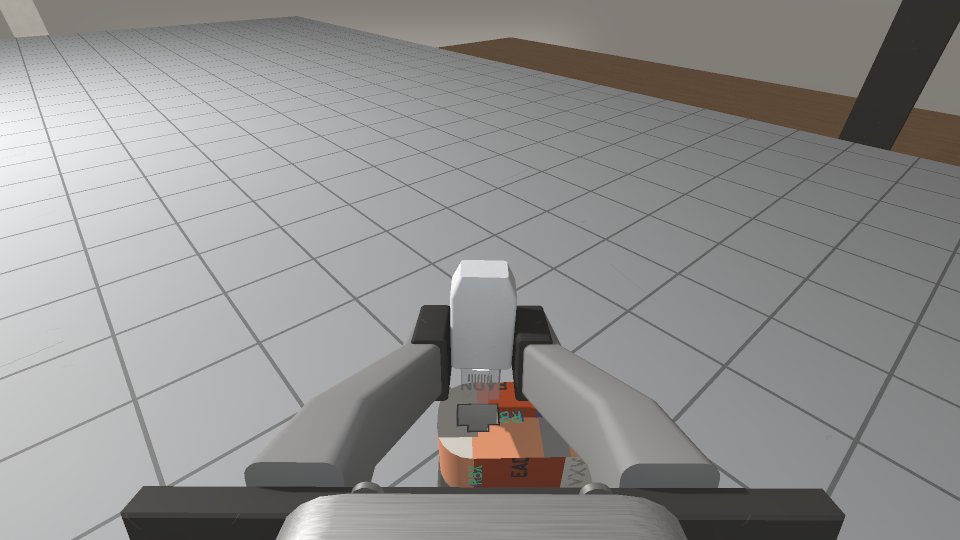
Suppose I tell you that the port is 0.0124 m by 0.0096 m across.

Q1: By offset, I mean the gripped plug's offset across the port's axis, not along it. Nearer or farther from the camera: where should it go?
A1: nearer
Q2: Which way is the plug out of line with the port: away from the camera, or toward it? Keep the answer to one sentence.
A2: It is out of line away from the camera.
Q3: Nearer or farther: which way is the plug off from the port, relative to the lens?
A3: Farther
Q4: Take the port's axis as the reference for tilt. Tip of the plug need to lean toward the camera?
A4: No
